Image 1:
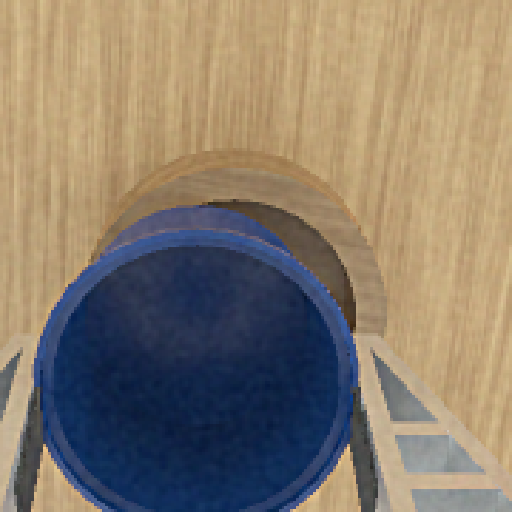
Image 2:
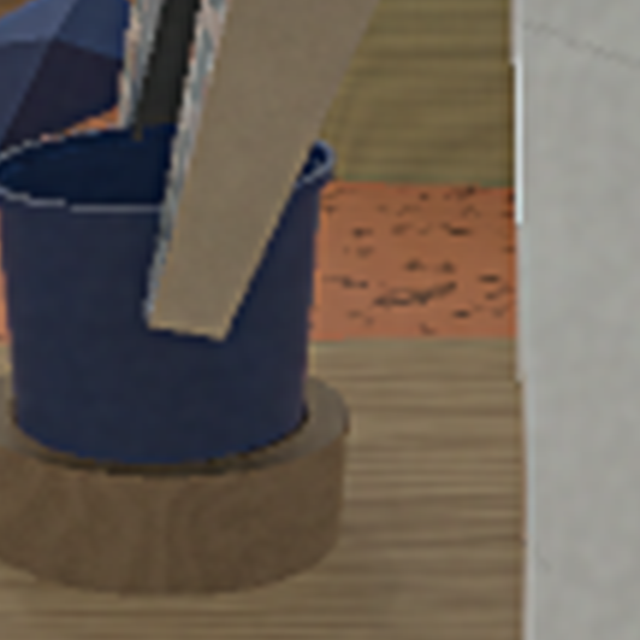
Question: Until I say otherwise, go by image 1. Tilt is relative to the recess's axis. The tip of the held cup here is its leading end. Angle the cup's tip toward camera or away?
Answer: toward
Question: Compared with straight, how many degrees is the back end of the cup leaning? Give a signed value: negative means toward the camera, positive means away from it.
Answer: -2.3°
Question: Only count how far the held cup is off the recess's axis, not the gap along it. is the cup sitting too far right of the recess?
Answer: no
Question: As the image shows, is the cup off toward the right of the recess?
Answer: No
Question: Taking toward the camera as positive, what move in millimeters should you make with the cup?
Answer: -1 mm
